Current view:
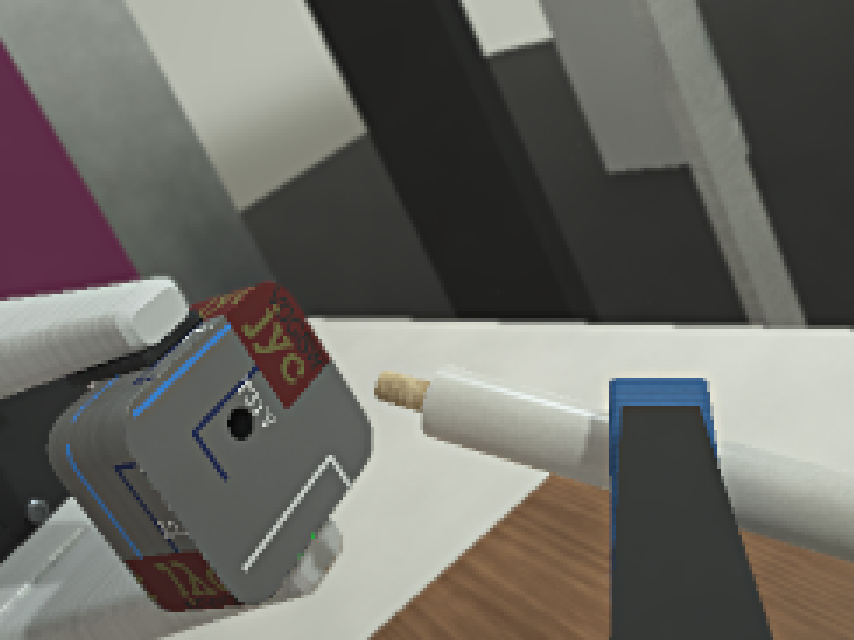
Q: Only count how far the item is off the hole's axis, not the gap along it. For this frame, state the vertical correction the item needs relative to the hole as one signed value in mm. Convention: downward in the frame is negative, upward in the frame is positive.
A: -1 mm

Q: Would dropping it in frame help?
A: Yes

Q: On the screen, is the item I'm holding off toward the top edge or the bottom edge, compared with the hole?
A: top

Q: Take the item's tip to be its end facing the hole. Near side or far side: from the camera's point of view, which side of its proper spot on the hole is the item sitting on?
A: Near side

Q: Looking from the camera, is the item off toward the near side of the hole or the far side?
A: Near side

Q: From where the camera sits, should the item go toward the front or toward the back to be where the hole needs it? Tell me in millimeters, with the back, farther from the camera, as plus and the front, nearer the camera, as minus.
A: +1 mm

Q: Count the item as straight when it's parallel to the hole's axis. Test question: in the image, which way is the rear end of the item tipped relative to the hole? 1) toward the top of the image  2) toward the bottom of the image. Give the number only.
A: 2

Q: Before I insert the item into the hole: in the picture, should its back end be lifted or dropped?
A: Lifted

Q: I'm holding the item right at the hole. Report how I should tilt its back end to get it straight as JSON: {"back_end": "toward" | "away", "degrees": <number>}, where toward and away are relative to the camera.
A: {"back_end": "toward", "degrees": 11}

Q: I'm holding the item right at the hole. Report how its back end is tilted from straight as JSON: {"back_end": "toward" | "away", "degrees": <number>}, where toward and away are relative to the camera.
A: {"back_end": "away", "degrees": 11}

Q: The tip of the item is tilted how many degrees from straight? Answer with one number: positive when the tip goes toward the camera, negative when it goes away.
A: +11°
